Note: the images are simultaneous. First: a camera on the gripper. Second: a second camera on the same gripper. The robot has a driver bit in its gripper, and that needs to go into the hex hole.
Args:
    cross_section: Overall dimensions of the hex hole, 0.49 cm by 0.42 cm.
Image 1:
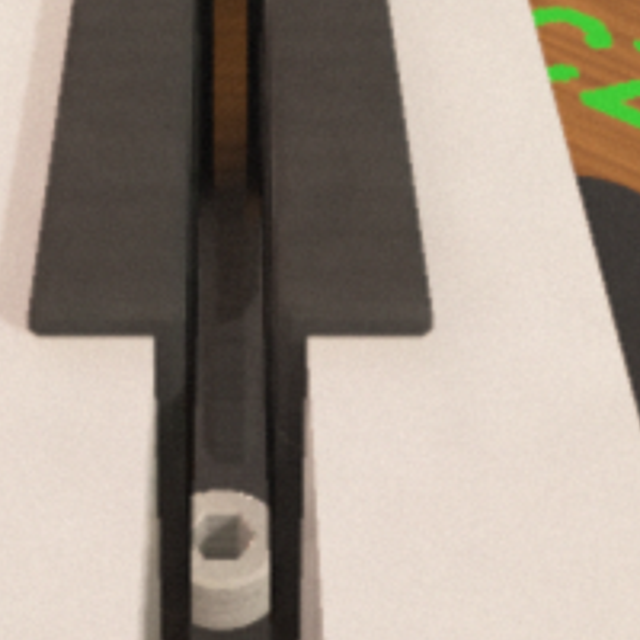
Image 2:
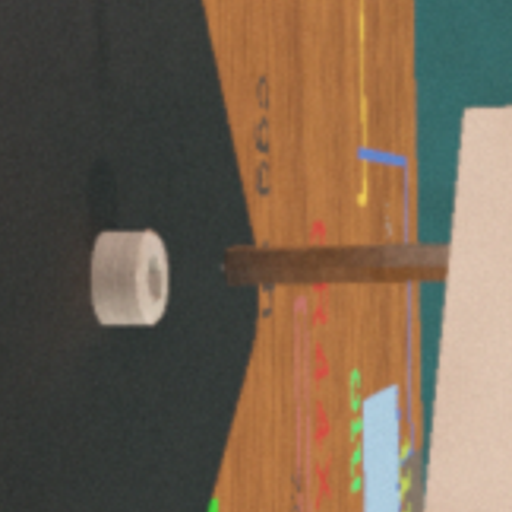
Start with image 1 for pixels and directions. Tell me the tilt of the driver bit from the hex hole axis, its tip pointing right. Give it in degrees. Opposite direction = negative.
0
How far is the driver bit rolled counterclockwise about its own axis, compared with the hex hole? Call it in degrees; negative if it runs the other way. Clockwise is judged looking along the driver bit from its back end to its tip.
0
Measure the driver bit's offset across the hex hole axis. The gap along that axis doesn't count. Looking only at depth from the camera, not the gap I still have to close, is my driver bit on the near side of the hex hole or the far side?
It's on the far side.
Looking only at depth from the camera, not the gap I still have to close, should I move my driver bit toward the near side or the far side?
Toward the near side.
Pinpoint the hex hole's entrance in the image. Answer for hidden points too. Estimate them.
(221, 534)
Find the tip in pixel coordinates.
(230, 448)
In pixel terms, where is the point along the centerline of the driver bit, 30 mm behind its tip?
(230, 120)
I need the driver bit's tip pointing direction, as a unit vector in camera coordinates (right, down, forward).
[0.00, 0.86, 0.51]
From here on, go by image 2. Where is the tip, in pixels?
(227, 266)
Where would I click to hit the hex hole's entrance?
(155, 277)
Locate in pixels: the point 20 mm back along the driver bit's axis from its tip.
(432, 262)
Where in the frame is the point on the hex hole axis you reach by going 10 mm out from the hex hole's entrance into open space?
(258, 275)
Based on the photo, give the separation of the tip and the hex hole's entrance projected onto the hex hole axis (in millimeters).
7 mm
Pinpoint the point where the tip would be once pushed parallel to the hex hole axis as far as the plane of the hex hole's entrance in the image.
(161, 267)
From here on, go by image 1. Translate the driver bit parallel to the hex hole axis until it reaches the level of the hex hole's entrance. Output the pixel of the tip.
(230, 510)
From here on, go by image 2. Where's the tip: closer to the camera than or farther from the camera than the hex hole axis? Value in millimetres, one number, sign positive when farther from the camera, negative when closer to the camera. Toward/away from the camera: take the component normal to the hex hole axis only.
2
